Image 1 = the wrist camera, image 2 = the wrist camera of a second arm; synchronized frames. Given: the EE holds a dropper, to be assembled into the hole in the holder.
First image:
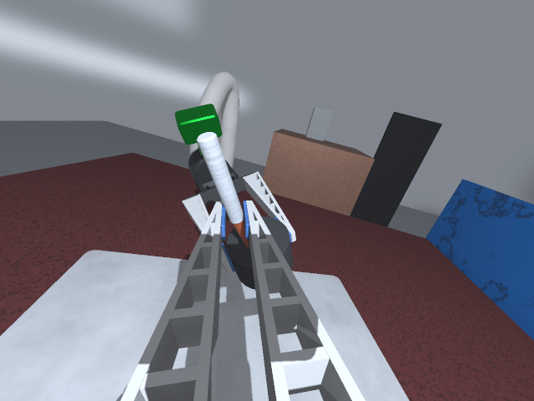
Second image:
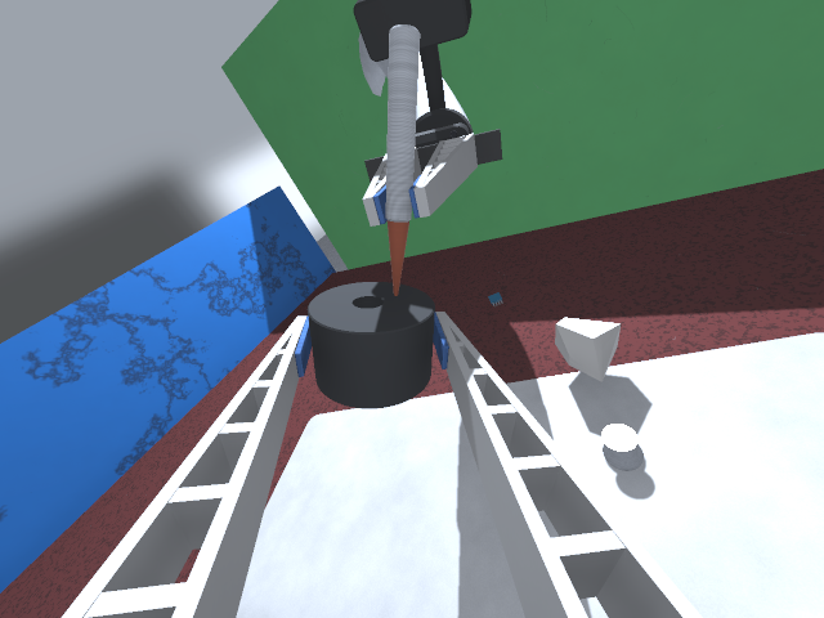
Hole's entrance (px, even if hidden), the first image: (259, 237)
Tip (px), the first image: (247, 246)
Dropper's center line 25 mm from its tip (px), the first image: (240, 225)
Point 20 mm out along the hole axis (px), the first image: (255, 220)
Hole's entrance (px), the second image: (368, 302)
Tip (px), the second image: (395, 295)
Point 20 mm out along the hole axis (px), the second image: (366, 256)
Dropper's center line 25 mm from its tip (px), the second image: (397, 238)
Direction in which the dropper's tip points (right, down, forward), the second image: [-0.05, 0.92, 0.38]
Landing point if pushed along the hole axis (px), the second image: (395, 297)
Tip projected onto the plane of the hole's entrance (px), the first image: (248, 247)
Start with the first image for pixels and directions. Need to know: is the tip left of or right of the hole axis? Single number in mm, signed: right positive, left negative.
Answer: -11.2
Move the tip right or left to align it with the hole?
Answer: Right
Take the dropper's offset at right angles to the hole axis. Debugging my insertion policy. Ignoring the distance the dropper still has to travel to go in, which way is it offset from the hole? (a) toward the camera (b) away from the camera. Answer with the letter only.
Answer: a
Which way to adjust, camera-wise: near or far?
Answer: Far.
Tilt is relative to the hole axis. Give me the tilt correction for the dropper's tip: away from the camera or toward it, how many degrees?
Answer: Toward the camera, 3°
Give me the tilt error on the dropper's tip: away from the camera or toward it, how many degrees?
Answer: Away from the camera, 3°
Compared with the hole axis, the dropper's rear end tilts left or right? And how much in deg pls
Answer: 1 degree left
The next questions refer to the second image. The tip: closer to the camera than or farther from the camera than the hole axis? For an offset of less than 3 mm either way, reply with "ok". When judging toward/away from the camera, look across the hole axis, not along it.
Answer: Farther
